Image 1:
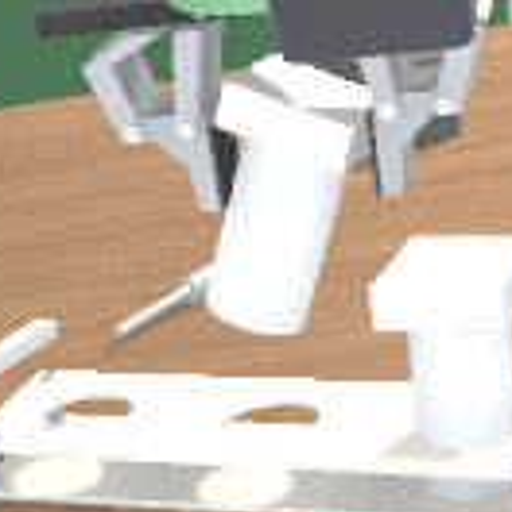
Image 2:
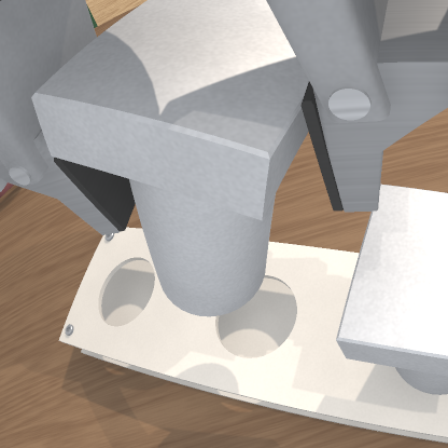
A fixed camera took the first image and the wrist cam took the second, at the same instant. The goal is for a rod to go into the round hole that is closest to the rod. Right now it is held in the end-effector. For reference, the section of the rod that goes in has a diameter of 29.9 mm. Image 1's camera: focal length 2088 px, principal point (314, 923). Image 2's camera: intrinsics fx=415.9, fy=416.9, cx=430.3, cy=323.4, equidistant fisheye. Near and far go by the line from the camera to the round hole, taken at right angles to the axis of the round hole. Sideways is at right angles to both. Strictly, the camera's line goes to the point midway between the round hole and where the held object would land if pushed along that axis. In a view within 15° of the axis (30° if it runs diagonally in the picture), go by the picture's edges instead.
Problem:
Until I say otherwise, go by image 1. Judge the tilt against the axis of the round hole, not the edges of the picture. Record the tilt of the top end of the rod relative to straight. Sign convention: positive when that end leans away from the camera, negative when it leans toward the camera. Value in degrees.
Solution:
-3°

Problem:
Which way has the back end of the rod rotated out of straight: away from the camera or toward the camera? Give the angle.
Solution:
Toward the camera, 3°

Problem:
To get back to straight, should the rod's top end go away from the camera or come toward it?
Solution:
Away

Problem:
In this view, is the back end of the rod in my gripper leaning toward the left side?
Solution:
No

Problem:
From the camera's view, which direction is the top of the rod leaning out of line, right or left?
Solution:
Right
